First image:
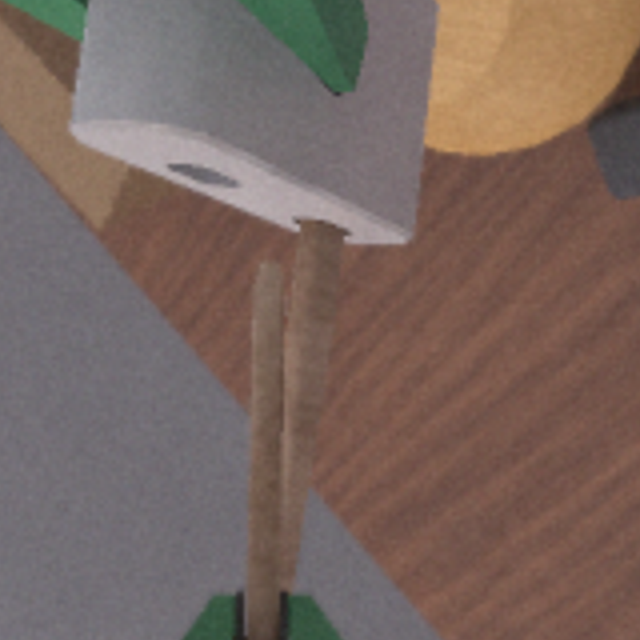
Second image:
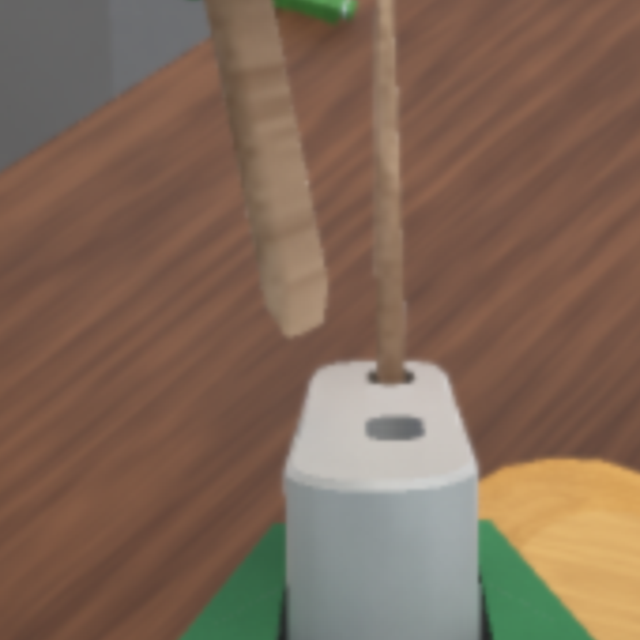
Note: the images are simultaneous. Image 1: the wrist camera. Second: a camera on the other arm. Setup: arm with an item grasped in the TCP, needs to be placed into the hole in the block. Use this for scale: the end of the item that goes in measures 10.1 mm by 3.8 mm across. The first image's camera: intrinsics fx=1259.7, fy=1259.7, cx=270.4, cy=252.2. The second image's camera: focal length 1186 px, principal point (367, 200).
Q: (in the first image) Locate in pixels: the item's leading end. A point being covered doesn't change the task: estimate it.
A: (270, 268)
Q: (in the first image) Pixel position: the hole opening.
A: (205, 175)
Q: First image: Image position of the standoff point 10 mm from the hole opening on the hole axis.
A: (194, 252)
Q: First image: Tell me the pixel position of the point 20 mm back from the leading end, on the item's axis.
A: (266, 428)
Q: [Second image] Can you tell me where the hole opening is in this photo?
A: (394, 427)
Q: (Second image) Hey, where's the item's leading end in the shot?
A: (304, 328)
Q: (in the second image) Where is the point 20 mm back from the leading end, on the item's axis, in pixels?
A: (270, 158)
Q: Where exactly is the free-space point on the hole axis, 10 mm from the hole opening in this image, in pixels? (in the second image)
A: (393, 339)
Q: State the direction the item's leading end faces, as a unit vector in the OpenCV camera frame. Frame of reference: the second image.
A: [0.19, 0.98, 0.11]
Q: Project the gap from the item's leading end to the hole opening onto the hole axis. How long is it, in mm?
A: 11 mm
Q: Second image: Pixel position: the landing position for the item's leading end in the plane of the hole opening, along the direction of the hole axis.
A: (306, 425)
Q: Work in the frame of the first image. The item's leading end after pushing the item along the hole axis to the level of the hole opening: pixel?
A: (281, 180)
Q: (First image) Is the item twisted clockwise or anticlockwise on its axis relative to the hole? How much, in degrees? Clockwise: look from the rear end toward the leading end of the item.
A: clockwise, 30 degrees
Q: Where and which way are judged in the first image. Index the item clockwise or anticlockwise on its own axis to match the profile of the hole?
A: anticlockwise
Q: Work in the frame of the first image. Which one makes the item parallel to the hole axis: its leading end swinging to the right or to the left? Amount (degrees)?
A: right, 6 degrees
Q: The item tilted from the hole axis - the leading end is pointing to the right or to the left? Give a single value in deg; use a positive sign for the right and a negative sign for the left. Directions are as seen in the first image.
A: -6
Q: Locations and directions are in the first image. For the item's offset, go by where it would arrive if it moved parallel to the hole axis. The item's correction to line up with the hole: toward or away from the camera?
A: Away
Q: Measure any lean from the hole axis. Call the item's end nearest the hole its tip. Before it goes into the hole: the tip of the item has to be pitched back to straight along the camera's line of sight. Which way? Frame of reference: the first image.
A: Toward the lens
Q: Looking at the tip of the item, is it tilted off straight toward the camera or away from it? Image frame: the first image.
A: Away
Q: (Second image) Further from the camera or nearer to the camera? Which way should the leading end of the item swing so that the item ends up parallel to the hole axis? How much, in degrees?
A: nearer, 5 degrees
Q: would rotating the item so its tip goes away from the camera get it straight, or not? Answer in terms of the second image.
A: no
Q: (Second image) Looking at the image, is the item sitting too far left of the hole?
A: Yes
